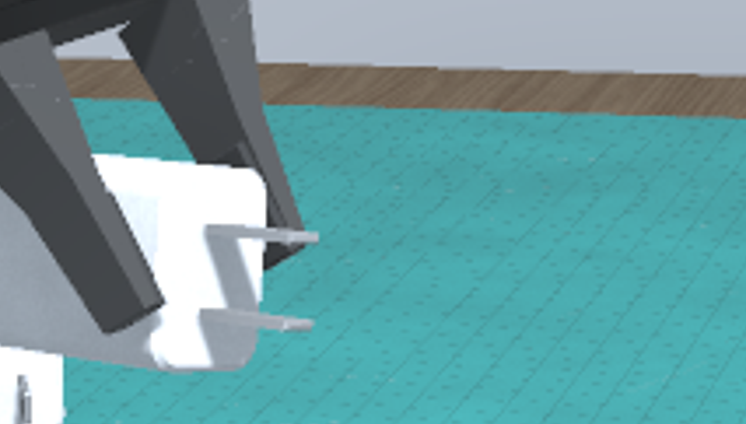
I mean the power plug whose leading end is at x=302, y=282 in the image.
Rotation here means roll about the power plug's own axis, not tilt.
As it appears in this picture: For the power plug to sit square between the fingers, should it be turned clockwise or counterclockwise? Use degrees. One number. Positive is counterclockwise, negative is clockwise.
16.2
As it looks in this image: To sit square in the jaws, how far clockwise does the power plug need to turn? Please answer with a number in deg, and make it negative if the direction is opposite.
-16.2
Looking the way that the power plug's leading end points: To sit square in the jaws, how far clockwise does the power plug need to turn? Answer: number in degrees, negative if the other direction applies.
16.2
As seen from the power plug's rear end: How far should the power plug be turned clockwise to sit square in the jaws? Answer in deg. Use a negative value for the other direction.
16.2
